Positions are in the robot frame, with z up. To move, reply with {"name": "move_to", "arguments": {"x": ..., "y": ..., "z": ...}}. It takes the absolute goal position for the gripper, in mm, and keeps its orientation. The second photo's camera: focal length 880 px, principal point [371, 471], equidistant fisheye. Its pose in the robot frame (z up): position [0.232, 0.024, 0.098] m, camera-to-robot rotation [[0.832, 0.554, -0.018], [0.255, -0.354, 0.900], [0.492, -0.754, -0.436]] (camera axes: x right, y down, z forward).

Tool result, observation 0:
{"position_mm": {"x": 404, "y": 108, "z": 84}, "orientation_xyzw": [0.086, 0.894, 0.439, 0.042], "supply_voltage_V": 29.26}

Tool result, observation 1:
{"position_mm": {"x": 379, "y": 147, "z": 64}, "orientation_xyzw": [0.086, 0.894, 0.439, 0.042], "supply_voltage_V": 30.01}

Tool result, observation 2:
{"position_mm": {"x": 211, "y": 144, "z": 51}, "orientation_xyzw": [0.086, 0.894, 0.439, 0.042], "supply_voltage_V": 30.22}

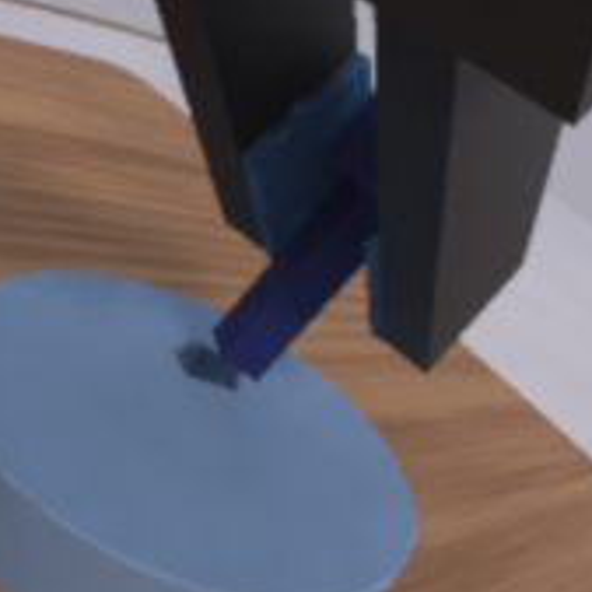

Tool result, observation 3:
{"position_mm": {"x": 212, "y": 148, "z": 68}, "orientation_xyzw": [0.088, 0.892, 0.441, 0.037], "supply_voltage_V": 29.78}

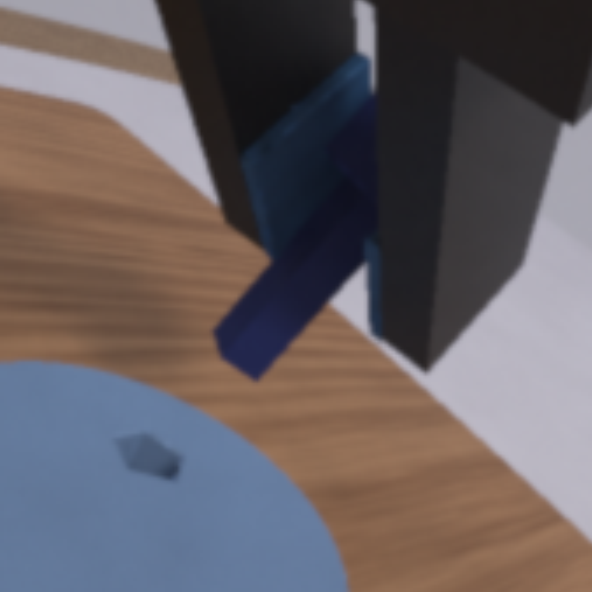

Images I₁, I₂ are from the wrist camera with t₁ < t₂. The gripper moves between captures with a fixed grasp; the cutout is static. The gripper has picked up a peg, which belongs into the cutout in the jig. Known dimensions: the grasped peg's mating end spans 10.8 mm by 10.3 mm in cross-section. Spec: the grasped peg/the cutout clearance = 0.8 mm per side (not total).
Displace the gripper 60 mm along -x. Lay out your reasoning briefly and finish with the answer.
Now at {"x": 212, "y": 148, "z": 68}
Move by {"x": -60, "y": 0, "z": 0}
x: 212 - 60 = 152
y: 148 + 0 = 148
z: 68 + 0 = 68
So: {"name": "move_to", "arguments": {"x": 152, "y": 148, "z": 68}}

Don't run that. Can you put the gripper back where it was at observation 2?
{"name": "move_to", "arguments": {"x": 211, "y": 144, "z": 51}}
